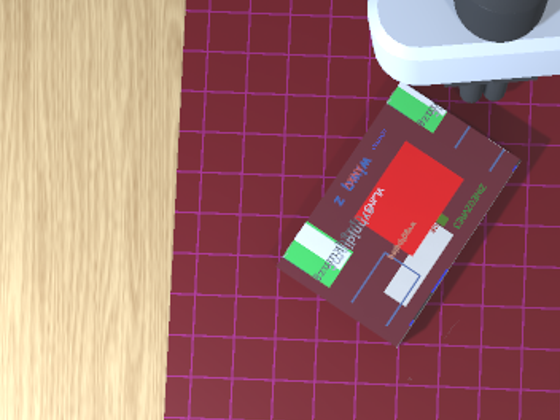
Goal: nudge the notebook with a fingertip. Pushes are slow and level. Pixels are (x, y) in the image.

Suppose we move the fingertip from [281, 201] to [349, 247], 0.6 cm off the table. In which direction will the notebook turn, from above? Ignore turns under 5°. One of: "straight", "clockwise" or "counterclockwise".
counterclockwise
